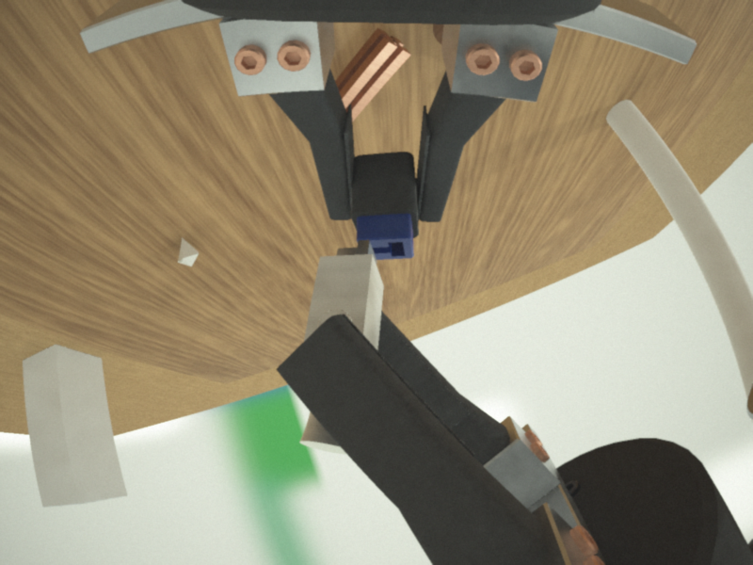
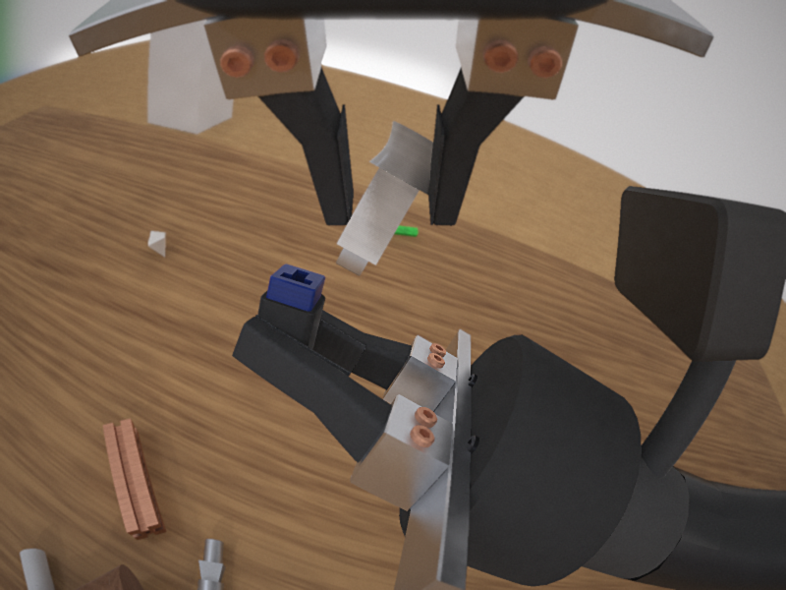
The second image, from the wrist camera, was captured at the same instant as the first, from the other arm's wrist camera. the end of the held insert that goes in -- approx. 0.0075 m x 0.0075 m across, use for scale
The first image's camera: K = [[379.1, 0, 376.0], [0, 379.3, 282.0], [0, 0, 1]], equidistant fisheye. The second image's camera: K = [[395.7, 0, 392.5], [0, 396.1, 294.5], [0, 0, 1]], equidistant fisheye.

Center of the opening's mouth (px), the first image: (386, 250)
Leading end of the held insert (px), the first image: (356, 250)
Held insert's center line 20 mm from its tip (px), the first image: (344, 338)
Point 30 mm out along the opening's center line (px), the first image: (387, 374)
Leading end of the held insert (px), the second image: (348, 266)
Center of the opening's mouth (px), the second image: (299, 275)
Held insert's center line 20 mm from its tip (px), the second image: (383, 203)
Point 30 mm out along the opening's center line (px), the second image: (326, 168)
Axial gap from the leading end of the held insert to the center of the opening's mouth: 5.1 mm
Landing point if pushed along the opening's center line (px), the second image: (344, 282)
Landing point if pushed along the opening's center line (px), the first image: (356, 229)
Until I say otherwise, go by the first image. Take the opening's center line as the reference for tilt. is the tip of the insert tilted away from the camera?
yes
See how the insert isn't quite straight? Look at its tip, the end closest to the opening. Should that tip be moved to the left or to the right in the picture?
Left
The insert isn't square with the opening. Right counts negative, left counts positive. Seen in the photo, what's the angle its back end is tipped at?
5°
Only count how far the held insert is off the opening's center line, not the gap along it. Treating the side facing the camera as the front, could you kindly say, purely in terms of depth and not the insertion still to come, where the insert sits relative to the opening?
In front of it
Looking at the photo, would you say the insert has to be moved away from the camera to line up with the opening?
Yes
